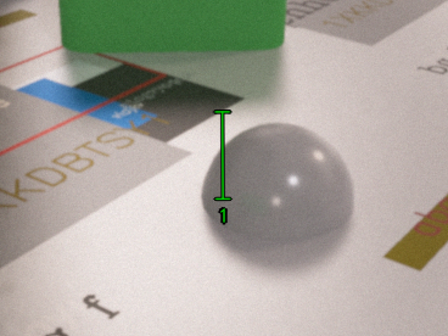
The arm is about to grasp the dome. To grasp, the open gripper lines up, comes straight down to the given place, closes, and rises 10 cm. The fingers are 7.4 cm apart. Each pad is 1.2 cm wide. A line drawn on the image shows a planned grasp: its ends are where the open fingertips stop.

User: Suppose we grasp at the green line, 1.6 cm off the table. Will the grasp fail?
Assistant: Yes.
